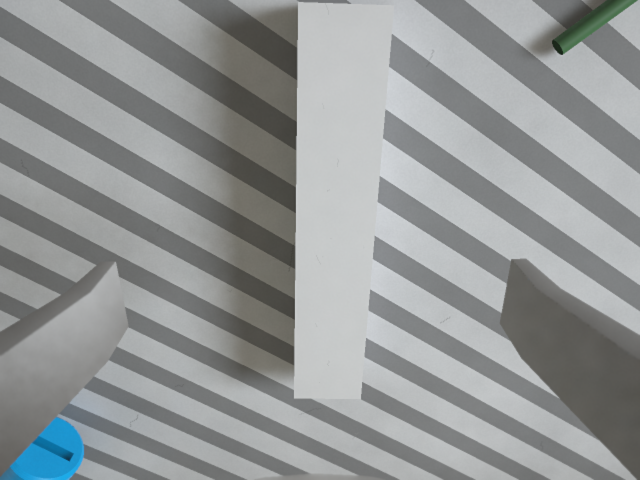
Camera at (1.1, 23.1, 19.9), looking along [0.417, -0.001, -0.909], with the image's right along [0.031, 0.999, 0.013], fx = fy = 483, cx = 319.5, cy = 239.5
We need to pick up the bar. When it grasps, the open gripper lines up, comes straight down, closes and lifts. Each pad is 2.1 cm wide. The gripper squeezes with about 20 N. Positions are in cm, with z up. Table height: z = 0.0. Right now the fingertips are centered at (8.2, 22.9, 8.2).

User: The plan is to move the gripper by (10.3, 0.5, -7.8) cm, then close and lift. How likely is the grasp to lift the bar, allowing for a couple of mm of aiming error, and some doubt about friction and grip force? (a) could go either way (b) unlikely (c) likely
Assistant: a

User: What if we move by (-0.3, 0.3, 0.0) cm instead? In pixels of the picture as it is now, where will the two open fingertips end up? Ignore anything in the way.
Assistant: (131, 285) and (517, 283)

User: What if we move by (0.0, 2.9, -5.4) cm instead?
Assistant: (248, 218) and (528, 217)

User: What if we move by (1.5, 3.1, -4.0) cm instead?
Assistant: (252, 271) and (543, 269)

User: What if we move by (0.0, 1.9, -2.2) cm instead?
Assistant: (207, 257) and (540, 255)

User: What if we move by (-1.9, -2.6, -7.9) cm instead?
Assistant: (118, 157) and (380, 156)

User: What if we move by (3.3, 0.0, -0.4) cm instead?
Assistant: (148, 378) and (487, 374)

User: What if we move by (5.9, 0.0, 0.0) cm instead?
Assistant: (158, 448) and (482, 444)
